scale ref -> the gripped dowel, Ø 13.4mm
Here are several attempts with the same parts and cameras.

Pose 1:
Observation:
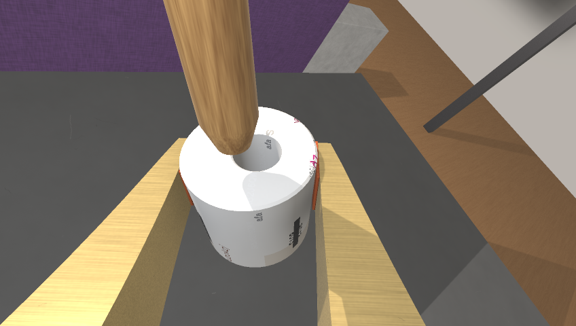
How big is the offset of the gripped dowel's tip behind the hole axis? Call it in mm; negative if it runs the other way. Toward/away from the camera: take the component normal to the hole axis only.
-5.8
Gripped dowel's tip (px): (233, 142)
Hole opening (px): (257, 150)

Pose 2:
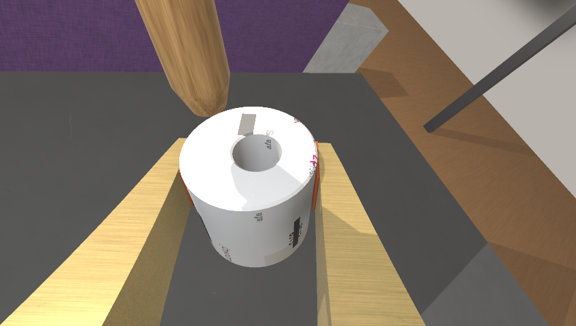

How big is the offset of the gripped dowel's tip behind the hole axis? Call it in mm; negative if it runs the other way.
+3.4
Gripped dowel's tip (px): (209, 105)
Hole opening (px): (257, 150)

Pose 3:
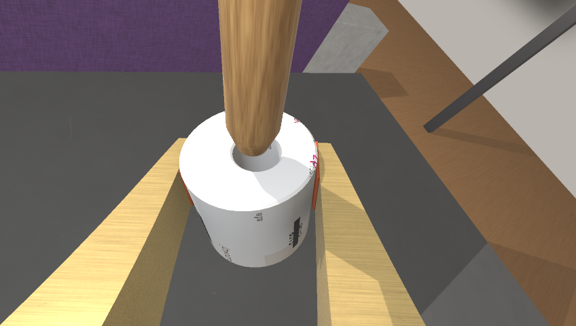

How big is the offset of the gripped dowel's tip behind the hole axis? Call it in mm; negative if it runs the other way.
-2.0
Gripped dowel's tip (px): (252, 143)
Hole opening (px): (257, 150)

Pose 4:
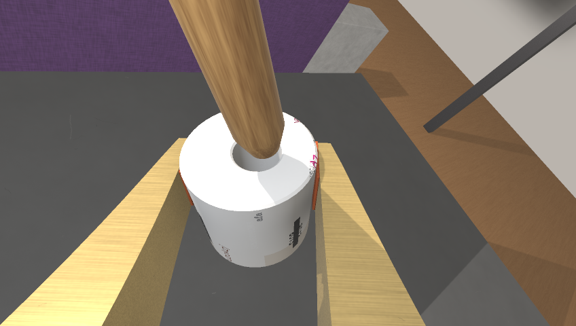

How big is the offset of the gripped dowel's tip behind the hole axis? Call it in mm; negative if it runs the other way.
-2.3
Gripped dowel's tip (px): (264, 145)
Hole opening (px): (257, 150)

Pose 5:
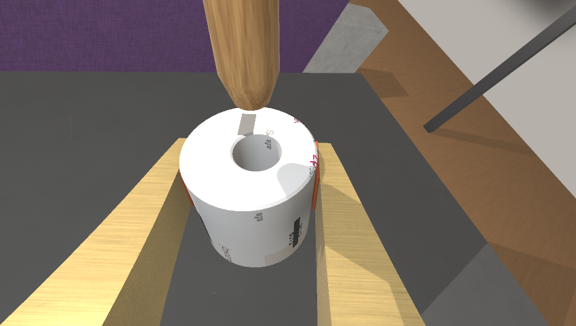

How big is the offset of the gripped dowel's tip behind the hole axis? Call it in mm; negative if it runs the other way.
0.0
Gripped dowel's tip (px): (251, 98)
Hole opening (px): (257, 150)

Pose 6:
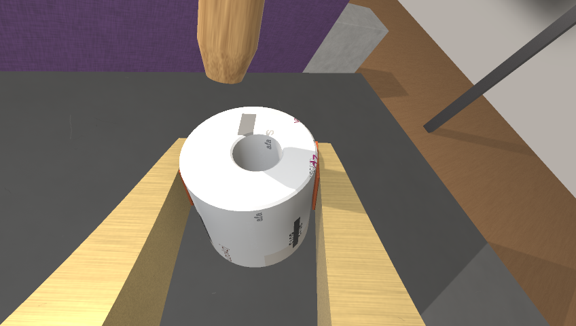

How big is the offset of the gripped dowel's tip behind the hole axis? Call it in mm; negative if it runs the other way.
+6.5
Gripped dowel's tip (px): (224, 76)
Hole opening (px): (257, 150)

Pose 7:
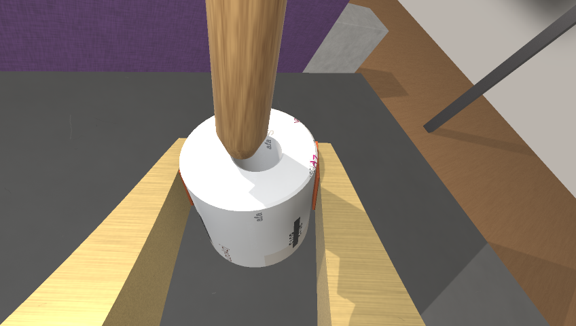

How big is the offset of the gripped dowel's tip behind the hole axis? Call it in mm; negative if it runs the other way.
+1.3
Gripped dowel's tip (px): (241, 146)
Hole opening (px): (257, 150)
